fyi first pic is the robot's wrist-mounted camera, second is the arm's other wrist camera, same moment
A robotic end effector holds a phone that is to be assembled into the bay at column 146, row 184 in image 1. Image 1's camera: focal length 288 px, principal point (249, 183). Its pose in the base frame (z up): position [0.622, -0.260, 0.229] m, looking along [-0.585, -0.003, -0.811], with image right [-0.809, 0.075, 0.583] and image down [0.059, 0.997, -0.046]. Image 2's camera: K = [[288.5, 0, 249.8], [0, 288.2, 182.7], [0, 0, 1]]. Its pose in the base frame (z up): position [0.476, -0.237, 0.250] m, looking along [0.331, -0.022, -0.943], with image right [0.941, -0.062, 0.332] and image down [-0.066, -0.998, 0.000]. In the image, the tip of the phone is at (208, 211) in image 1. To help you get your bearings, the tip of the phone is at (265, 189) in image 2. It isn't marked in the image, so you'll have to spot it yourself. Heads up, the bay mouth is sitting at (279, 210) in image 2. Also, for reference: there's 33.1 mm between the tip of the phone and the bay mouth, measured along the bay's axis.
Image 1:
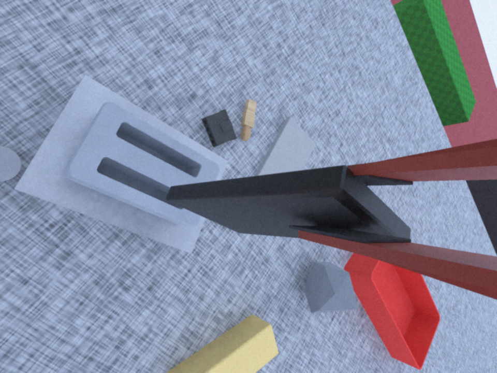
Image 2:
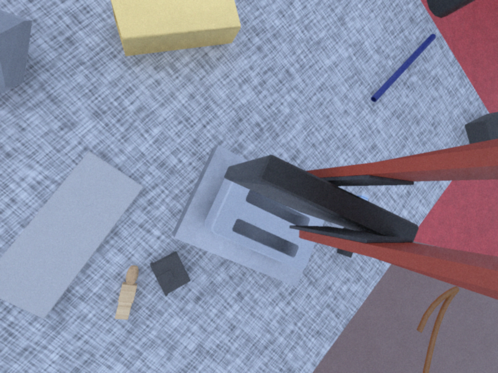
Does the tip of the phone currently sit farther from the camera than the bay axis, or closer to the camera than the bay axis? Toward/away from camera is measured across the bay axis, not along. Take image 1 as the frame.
Farther

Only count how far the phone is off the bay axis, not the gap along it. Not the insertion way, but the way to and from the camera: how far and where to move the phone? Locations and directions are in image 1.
25.4 mm closer to the camera

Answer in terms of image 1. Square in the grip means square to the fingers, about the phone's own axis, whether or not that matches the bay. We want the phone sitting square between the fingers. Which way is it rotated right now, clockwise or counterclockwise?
Right now it's rotated clockwise, by 20°.

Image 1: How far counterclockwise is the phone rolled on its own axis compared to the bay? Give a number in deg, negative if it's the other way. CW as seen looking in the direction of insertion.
1

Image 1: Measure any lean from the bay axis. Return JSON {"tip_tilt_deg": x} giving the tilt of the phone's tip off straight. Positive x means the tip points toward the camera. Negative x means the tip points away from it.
{"tip_tilt_deg": 8}

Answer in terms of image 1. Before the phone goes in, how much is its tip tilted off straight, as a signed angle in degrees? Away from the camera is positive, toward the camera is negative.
-8°

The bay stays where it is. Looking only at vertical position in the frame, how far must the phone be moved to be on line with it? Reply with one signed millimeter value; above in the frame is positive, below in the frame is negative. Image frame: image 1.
+16.5 mm

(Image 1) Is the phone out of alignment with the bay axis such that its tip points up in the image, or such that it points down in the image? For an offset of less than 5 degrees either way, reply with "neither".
neither

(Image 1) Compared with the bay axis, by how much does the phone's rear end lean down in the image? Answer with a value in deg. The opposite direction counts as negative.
-1

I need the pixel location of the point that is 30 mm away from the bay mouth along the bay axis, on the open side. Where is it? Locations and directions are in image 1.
(162, 182)

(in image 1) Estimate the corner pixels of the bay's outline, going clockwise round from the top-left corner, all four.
(104, 155), (188, 196), (182, 210), (95, 171)

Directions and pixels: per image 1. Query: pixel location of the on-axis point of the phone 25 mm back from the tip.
(237, 211)

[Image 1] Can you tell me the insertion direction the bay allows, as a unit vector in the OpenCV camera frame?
[-0.58, 0.05, 0.81]

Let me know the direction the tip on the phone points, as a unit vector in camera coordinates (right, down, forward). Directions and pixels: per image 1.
[-0.69, 0.07, 0.72]

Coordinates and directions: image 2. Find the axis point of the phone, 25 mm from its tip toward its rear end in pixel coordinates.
(276, 191)

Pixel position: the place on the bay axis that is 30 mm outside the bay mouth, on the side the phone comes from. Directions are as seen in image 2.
(298, 214)

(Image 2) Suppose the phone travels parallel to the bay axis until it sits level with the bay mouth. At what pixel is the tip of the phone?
(248, 188)

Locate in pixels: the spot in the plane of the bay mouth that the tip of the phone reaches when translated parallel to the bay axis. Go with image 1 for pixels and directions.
(185, 210)

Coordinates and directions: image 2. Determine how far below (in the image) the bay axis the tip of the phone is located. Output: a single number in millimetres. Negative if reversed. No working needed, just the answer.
-12.8
